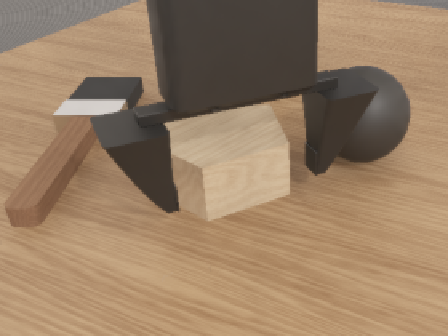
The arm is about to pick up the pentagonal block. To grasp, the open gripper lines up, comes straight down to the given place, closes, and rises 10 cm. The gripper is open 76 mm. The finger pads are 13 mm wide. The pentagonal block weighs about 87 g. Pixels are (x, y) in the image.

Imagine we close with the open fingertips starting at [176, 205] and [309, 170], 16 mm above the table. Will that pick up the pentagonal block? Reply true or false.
true
